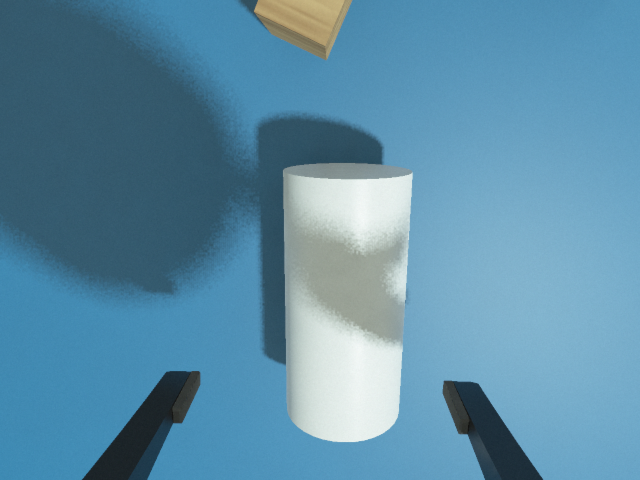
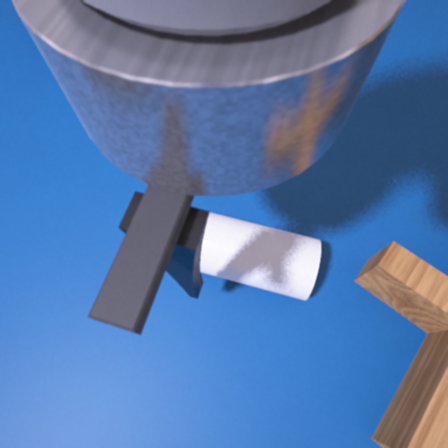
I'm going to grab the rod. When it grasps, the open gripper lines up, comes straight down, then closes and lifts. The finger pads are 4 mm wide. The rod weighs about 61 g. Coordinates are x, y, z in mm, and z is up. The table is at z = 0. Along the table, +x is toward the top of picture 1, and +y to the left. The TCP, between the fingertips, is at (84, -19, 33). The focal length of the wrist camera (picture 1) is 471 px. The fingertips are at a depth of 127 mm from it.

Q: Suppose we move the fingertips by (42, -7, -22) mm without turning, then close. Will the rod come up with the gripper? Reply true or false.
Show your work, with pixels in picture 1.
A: Open fingertips: (235, 209) and (459, 216)
Their height above the table: 10 mm
Way in: clear.
The fingers overlap it by 24 mm from their tips.
Width at the pads: 33 mm
Once gripped, the pads press on it head-on.
Weight: about 61 g
Center of mass: (344, 295), 23 mm horizontally from the middle of where it's gripped
The pads can hold that.
Answer: true

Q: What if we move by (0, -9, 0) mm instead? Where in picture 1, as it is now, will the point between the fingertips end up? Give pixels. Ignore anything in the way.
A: (353, 382)
